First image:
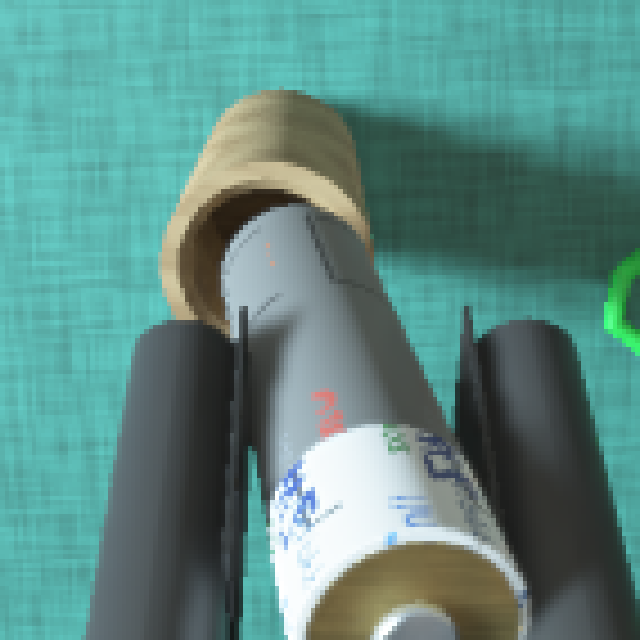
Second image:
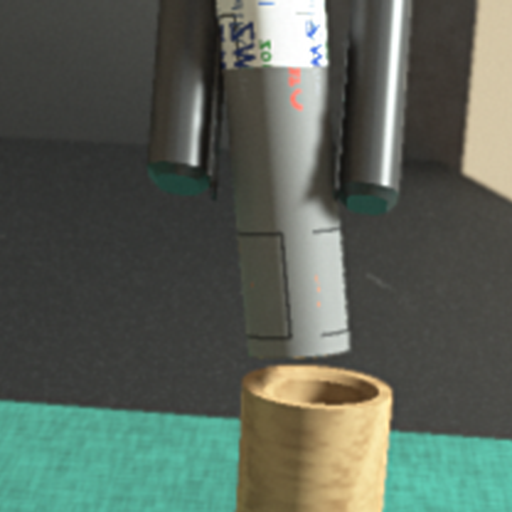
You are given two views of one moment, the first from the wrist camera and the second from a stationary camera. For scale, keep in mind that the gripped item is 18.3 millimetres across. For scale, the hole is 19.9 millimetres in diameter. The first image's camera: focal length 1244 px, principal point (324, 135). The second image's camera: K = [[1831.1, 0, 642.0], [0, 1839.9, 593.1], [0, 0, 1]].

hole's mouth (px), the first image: (267, 266)
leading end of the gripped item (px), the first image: (295, 273)
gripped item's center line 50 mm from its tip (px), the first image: (374, 515)
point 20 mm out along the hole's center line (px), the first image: (260, 315)
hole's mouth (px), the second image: (317, 386)
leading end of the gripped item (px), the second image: (299, 353)
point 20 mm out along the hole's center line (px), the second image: (324, 280)
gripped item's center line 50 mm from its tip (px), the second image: (275, 70)
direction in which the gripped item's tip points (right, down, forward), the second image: [0.04, 0.97, 0.25]
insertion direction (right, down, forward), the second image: [-0.13, 0.92, 0.36]
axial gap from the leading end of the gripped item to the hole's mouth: 6.4 mm
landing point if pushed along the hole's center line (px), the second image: (296, 386)
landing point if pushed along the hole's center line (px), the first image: (296, 259)
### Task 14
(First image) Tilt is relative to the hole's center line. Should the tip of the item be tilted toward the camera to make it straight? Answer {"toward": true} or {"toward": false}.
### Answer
{"toward": false}
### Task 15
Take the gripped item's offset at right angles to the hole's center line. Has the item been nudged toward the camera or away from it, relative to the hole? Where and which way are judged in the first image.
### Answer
Toward it
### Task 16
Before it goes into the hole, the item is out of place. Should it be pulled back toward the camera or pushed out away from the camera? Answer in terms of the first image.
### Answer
Pushed out
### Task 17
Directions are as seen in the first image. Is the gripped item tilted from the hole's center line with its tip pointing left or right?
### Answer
left
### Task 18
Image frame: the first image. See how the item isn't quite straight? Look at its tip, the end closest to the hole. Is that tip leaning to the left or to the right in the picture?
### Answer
Left
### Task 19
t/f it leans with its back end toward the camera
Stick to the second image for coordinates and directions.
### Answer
false
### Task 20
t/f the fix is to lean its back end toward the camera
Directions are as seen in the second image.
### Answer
true
